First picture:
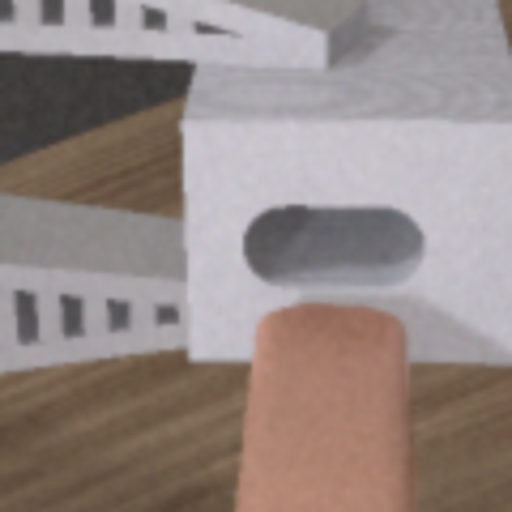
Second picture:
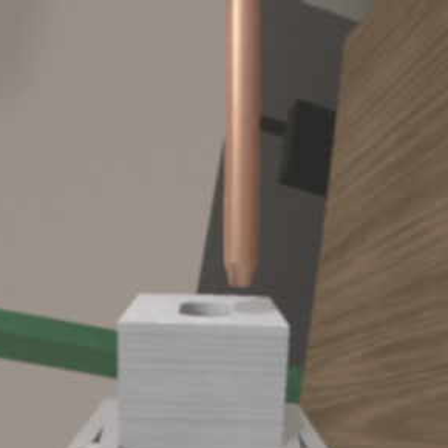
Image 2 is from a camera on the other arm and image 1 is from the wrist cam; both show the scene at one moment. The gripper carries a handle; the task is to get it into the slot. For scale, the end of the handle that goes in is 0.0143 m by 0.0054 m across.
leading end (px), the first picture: (331, 319)
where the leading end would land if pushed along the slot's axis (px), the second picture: (238, 310)
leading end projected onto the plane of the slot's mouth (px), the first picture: (331, 299)

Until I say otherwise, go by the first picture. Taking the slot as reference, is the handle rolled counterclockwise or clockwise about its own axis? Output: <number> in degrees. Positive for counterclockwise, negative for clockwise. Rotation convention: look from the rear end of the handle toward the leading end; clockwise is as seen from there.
-1
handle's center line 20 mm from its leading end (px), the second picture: (241, 164)

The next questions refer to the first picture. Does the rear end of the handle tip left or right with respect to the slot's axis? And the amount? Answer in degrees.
0°
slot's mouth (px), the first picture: (333, 247)
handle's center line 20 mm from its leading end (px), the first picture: (329, 412)
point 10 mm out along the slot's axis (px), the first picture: (332, 289)

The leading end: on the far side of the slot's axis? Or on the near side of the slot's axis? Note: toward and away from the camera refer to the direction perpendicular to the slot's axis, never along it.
far side

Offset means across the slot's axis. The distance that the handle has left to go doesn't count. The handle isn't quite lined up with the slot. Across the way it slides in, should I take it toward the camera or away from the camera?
toward

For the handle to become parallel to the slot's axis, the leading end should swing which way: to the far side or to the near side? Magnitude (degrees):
1° to the near side

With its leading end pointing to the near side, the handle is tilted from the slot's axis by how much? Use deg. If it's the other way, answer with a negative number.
-1
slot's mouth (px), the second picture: (205, 308)
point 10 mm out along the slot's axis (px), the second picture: (206, 249)
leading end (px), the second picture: (239, 283)
